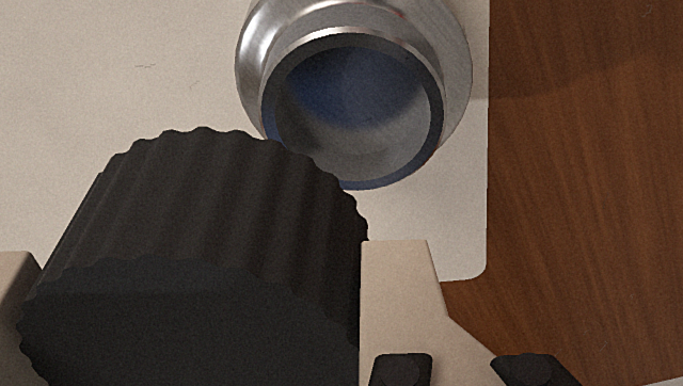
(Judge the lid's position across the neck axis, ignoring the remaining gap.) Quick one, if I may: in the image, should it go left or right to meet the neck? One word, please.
right
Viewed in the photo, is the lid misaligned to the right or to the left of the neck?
Left
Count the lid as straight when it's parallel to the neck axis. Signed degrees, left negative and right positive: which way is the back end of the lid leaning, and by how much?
-2°
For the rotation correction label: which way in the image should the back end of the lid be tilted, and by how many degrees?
Right, 2°
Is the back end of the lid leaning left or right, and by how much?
Left, 2°
